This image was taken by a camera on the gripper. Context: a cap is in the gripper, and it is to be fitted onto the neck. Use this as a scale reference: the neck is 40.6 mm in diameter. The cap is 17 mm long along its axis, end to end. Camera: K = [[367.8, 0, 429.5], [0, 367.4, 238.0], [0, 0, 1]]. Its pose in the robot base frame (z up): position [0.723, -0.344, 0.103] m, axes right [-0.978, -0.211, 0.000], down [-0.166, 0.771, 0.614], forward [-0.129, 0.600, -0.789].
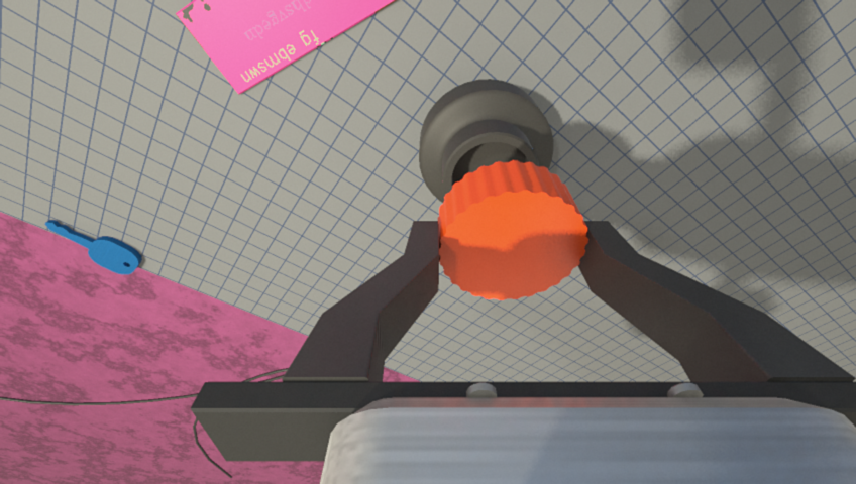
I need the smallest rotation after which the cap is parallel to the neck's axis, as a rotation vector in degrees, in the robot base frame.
[2, 1, 0]
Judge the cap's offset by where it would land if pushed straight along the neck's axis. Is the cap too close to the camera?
Yes.
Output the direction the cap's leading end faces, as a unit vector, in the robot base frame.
[0.01, -0.04, -1.00]
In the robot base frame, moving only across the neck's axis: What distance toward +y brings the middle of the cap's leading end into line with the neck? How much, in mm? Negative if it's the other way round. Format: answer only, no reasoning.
1.6
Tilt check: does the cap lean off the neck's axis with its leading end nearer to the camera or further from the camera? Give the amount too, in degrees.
2° nearer
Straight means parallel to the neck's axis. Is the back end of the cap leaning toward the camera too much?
No
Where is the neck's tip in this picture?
(491, 179)
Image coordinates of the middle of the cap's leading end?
(503, 220)
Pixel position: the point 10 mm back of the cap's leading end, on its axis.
(508, 238)
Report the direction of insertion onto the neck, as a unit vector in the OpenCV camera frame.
[0.00, -0.61, 0.79]
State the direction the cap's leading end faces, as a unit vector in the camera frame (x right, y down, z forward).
[0.00, -0.65, 0.76]
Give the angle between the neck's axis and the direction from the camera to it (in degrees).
30
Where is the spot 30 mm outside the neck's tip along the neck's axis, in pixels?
(502, 220)
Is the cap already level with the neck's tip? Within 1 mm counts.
no
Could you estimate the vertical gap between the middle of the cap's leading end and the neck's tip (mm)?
32.0
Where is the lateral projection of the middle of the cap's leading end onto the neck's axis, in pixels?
(503, 223)
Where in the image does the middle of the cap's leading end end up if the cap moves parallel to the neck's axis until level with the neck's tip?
(491, 176)
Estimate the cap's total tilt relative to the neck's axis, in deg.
3
